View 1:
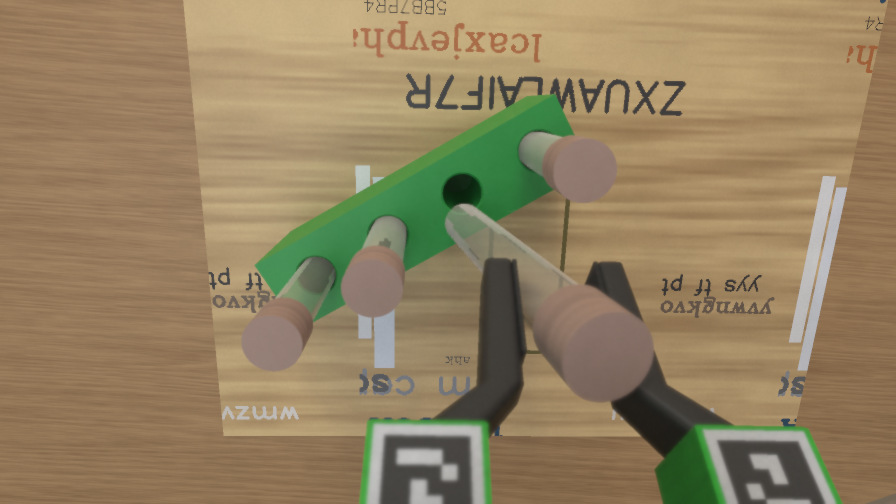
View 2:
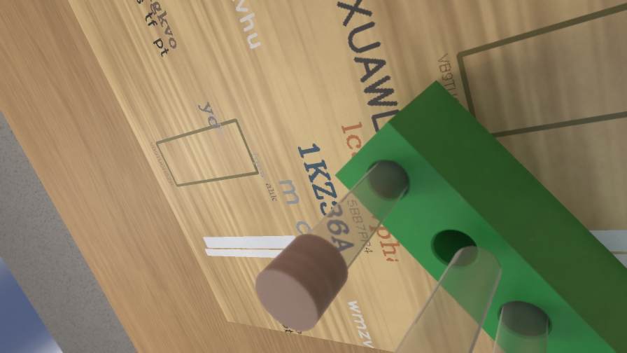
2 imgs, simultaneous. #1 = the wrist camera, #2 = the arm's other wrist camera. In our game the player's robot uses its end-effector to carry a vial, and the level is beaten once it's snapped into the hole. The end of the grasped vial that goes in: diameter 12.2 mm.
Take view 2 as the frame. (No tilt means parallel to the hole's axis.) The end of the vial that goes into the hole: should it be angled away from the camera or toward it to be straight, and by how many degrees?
Toward the camera, 8°
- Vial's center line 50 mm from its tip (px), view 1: (510, 266)
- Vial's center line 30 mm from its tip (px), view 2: (444, 331)

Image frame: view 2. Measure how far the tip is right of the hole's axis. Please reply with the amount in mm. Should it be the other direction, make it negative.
+6.9
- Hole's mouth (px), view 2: (454, 249)

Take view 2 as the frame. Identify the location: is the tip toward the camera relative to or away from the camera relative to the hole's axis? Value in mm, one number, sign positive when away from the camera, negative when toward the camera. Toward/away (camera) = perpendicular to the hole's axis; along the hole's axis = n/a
-3.7
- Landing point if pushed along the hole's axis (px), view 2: (482, 249)
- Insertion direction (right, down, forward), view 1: [-0.04, -0.26, 0.96]
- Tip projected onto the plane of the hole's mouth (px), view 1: (461, 217)
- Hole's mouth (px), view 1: (462, 193)
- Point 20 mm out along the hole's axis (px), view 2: (436, 293)
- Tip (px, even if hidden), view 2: (477, 265)
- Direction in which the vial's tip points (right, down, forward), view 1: [-0.20, -0.26, 0.95]

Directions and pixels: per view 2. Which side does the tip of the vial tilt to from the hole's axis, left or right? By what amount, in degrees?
Right, 4 degrees

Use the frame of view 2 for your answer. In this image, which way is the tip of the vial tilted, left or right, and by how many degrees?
Right, 4 degrees
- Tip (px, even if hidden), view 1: (463, 222)

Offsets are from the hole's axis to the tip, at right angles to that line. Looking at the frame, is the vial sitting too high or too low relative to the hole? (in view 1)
Too low

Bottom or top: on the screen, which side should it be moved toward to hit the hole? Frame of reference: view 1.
top
